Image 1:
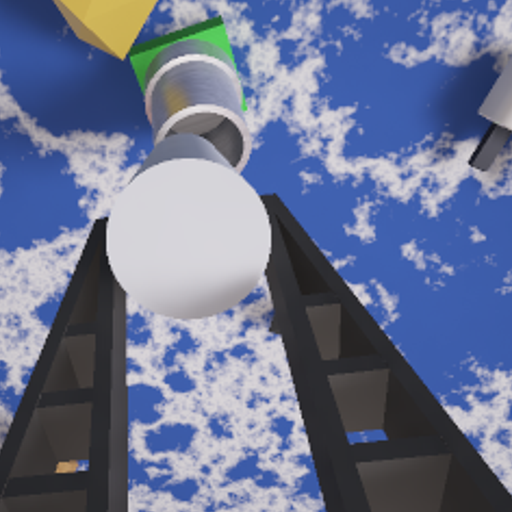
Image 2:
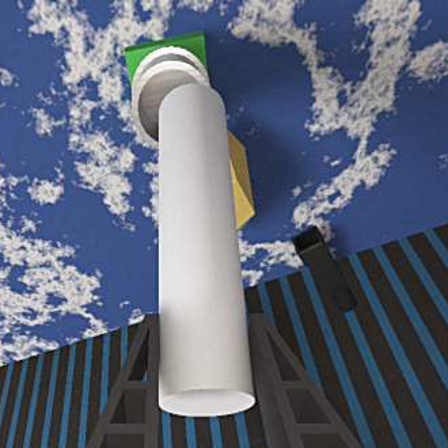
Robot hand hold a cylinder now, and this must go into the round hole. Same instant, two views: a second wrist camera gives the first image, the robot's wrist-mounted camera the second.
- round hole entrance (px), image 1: [202, 149]
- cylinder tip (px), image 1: [183, 172]
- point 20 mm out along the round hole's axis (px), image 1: [209, 184]
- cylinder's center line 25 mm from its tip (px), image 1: [184, 181]
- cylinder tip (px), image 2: [191, 115]
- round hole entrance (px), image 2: [172, 108]
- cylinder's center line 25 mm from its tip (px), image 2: [194, 168]
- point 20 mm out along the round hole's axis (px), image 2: [173, 120]
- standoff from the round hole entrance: 11.5 mm
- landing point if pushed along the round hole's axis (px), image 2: [190, 109]
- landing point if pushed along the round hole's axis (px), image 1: [181, 152]
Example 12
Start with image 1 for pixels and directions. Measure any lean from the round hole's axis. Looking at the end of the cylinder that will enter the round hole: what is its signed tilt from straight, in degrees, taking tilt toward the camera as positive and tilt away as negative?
-27°
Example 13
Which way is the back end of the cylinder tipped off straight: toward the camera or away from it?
The back end is tipped toward the camera.
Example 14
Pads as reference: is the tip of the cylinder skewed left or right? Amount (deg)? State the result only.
0°
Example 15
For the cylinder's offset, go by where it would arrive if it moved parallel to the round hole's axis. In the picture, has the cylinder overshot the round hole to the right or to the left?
It has overshot to the left.
